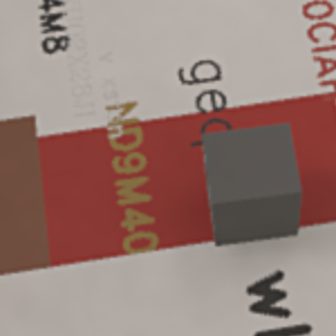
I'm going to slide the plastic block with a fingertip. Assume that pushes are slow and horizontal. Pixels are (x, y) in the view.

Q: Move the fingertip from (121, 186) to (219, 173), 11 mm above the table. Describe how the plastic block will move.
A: It slides, and turns clockwise by about 10° (seen from above).
